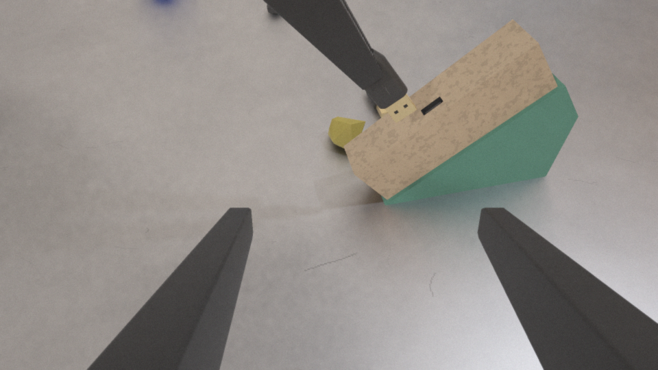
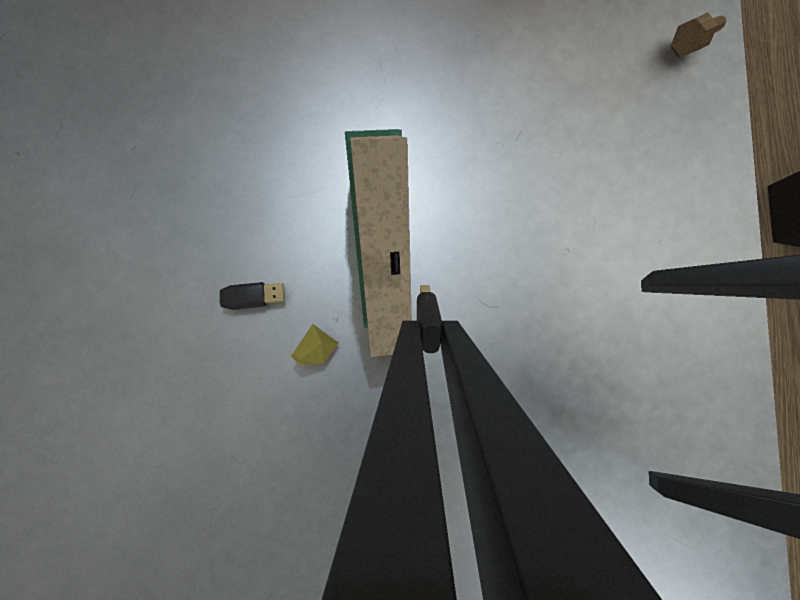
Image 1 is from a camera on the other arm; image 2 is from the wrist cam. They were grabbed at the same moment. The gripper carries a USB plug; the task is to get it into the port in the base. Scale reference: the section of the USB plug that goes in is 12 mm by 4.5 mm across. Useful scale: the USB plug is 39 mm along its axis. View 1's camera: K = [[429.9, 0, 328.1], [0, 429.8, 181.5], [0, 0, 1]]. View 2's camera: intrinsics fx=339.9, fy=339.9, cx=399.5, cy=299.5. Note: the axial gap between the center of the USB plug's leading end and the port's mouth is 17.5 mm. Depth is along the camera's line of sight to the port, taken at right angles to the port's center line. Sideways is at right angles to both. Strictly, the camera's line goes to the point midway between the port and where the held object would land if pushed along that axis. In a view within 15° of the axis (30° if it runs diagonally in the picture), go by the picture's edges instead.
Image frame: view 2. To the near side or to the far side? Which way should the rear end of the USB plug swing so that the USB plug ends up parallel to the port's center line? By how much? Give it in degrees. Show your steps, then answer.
If it were straight, the USB plug would be seen about 29° from end-on
It's seen about 24° from end-on
Its rear end leans 29 - 24 = 5° to the near side, so its tip points to the far side
Final answer: 5° to the far side
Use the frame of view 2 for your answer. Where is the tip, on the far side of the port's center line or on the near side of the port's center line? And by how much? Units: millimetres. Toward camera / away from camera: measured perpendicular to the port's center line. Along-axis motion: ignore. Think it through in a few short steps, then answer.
View 2: tip at (424, 296), port at (395, 263)
View 1: tip at (405, 114), port at (431, 106)
Let g be the gap along the axis, d the offset away from view 2's camera, and s the offset to the right in view 2
s ≈ 7.2 mm
In view 2 it looks 19.1 mm out along the axis: 0.37 g + 0.93 d - 0.05 s = 19.1
In view 1 it looks 5.1 mm out along the axis: 0.7 g - 0.16 d - 0.69 s = 5.1
Solving: g = 17.6 mm, d = 13.9 mm
Final answer: 13.9 mm to the far side
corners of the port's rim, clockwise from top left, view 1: (420, 110), (439, 96), (443, 101), (423, 115)
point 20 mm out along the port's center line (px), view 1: (413, 84)
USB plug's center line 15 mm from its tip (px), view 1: (390, 93)
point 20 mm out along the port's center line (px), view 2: (400, 279)
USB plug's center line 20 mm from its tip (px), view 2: (427, 316)
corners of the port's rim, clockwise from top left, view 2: (389, 252), (399, 251), (400, 274), (391, 275)
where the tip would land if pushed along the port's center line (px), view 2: (417, 281)
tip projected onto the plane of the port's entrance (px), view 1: (422, 132)
